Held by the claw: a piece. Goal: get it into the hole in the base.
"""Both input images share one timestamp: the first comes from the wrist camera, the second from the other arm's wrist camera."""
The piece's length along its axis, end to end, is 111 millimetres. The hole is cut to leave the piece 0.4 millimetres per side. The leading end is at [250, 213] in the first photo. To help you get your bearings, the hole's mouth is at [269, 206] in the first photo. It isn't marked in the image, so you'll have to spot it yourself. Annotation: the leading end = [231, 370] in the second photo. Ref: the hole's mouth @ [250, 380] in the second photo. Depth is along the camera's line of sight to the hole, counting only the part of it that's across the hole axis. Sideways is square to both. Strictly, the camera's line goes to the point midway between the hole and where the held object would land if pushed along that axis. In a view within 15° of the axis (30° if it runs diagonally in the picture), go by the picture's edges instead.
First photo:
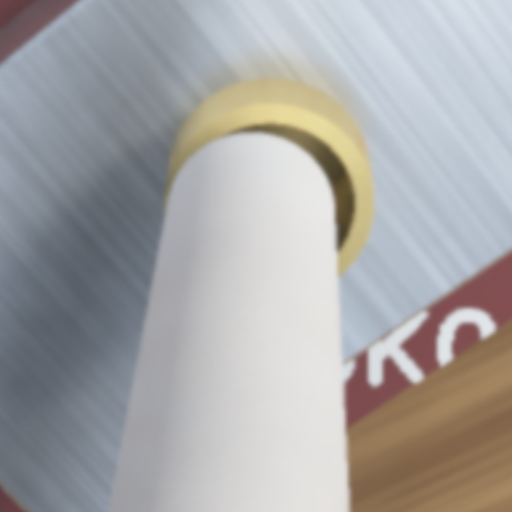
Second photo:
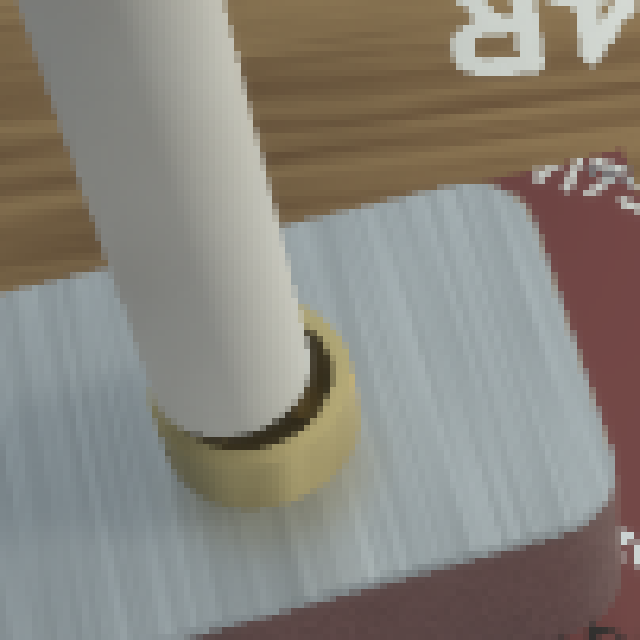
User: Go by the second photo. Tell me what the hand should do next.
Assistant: Shift the piece 2 mm right and 1 mm towards the camera. Then slide it straight in.
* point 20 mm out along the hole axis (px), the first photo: [269, 270]
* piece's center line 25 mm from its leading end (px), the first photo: [245, 292]
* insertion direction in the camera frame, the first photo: [0.03, -0.49, 0.87]
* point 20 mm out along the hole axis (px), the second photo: [223, 289]
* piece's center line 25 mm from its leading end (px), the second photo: [195, 250]
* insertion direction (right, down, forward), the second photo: [-0.03, 0.60, 0.80]
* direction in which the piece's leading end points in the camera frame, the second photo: [-0.02, 0.62, 0.79]
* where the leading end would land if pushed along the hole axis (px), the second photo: [233, 377]
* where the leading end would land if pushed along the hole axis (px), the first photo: [250, 208]
